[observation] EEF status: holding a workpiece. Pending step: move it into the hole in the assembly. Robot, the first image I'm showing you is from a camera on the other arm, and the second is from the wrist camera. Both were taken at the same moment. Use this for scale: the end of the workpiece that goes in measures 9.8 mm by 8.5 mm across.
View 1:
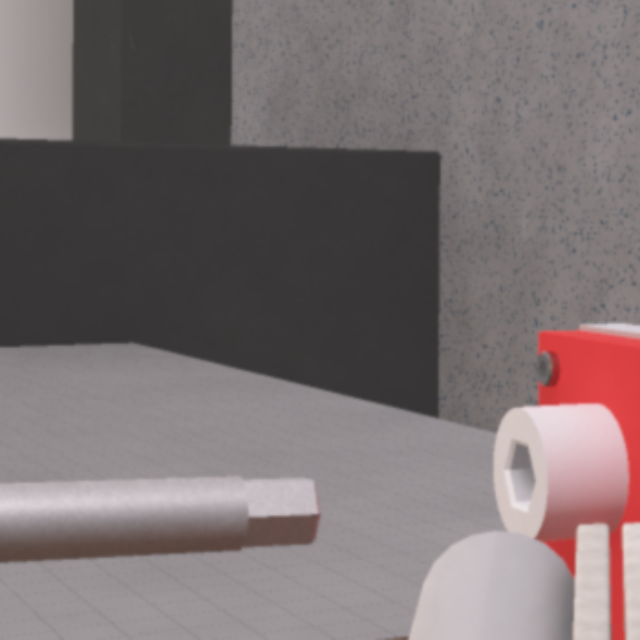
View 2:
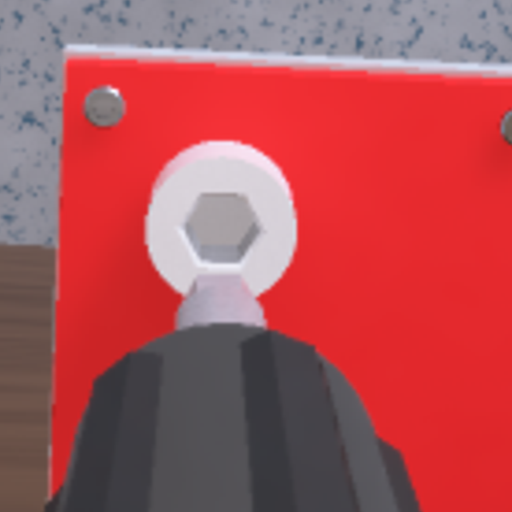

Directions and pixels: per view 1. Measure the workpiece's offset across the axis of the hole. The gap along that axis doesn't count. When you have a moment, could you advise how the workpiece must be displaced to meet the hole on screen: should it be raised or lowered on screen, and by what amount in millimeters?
Raised, 2.8 mm

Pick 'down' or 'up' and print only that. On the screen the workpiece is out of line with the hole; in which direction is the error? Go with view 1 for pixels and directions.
down

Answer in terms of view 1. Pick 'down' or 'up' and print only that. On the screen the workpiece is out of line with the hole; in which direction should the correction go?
up

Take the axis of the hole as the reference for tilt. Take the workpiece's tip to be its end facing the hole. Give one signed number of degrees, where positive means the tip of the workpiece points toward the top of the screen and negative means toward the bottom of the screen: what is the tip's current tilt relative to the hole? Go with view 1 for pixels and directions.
-2.0
